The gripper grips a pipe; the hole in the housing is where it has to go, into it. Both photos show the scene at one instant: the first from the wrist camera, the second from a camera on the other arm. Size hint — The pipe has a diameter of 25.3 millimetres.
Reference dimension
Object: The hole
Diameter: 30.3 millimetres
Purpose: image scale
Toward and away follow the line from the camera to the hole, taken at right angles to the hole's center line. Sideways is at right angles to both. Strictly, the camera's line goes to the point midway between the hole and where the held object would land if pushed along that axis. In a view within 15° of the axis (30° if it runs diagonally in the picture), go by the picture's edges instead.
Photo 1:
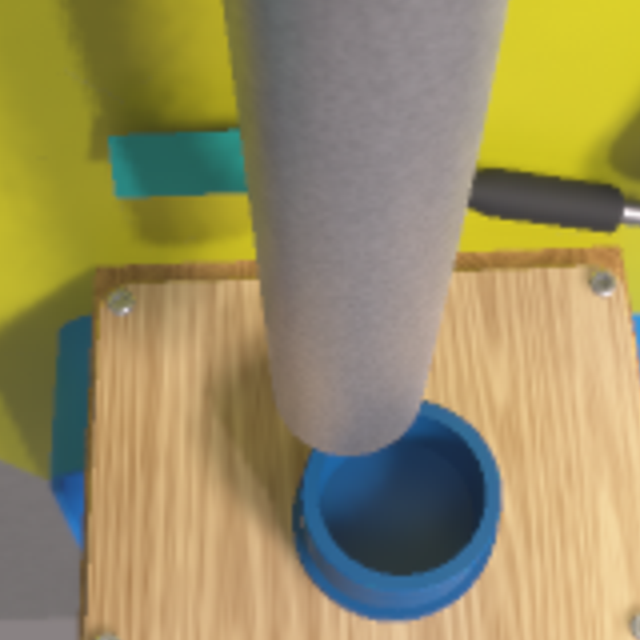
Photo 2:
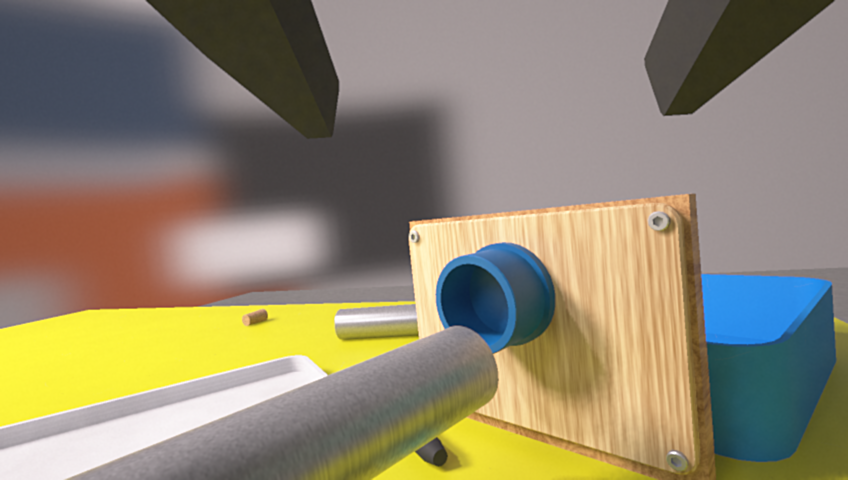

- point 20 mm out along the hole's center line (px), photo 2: [434, 318]
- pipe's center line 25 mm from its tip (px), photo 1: [351, 324]
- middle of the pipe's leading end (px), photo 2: [464, 366]
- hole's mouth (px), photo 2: [472, 305]

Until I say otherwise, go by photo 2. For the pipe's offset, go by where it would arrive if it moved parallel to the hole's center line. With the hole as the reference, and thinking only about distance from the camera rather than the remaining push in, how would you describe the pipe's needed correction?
Further from the camera

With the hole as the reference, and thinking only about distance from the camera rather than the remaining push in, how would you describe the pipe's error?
Closer to the camera than the target
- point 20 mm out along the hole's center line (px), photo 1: [410, 461]
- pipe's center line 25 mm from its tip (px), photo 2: [406, 395]
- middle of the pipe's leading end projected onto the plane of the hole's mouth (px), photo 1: [346, 418]
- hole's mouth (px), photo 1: [402, 492]

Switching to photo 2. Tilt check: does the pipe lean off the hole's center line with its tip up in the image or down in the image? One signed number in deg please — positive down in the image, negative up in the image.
0
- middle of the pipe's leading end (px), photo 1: [348, 383]
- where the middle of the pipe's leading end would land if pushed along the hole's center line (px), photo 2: [498, 348]
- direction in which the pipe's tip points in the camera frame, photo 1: [0.10, 0.46, 0.88]
